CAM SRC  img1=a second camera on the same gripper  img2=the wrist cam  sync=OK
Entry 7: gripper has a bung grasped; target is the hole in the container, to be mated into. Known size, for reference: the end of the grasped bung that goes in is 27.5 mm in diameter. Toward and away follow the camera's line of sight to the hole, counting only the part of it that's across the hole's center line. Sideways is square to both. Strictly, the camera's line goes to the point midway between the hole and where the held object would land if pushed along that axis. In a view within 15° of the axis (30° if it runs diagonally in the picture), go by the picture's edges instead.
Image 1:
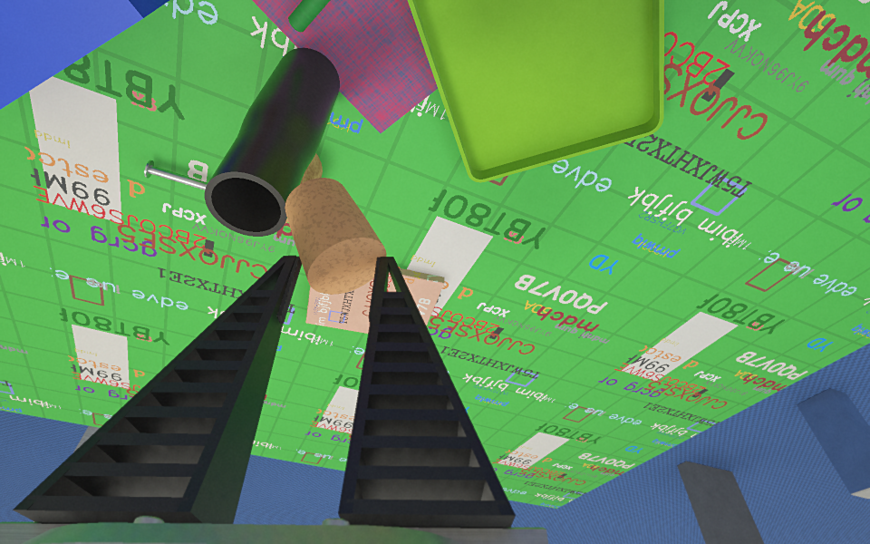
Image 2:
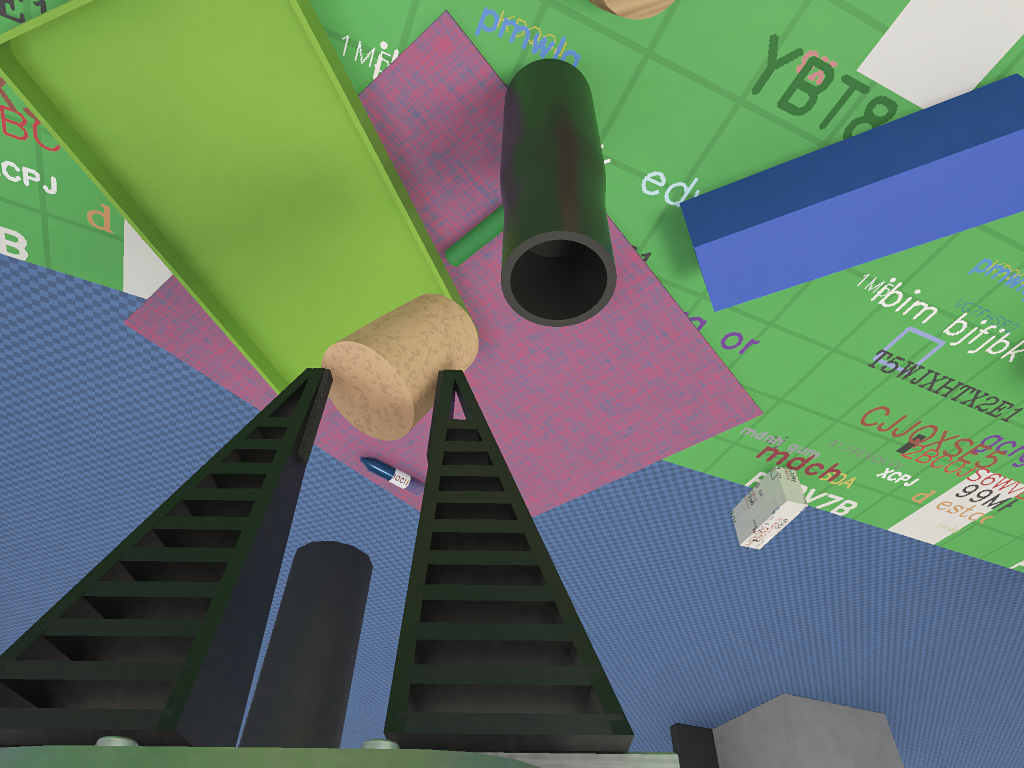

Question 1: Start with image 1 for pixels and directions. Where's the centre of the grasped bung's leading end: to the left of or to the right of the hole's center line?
right
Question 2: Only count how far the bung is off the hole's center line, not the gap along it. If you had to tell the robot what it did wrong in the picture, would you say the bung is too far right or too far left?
I'd say it's too far right.
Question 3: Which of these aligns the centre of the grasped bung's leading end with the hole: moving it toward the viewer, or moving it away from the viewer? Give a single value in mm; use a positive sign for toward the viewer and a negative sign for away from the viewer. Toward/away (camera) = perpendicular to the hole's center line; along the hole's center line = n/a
-25.6
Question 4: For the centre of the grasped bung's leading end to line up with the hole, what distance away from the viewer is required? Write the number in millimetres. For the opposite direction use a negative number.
25.6
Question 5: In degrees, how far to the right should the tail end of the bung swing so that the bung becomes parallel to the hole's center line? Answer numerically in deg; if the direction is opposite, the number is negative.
-28.4
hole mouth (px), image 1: (246, 206)
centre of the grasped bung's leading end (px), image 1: (317, 203)
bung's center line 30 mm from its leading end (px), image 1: (343, 258)
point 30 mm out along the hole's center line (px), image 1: (222, 254)
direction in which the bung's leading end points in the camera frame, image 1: [-0.45, -0.73, 0.51]
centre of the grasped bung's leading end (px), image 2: (442, 332)
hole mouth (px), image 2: (558, 281)
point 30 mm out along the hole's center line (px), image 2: (562, 349)
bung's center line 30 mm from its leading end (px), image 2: (377, 383)
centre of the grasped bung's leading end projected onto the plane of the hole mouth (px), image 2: (445, 308)
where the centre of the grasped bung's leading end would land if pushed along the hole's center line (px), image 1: (322, 186)
